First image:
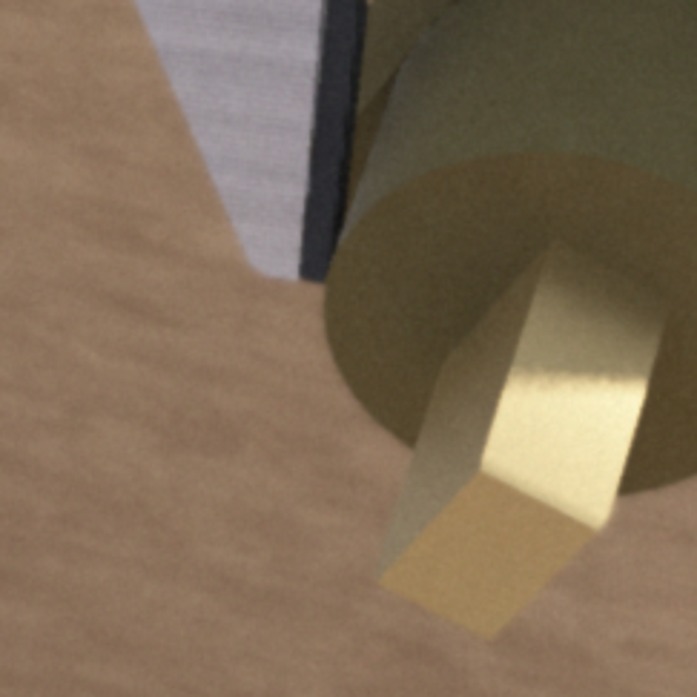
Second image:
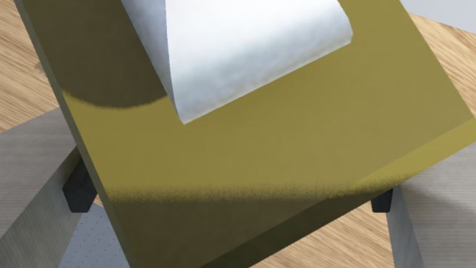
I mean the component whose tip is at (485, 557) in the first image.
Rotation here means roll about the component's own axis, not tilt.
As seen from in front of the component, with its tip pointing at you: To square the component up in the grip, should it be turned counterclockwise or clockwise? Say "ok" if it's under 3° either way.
Counterclockwise
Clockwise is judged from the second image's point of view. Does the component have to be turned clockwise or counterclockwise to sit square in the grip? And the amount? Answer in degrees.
Clockwise, 28.4°
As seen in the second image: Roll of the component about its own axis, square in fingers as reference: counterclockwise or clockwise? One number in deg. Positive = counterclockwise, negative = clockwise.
28.4
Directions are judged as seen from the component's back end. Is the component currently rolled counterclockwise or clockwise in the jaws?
Counterclockwise
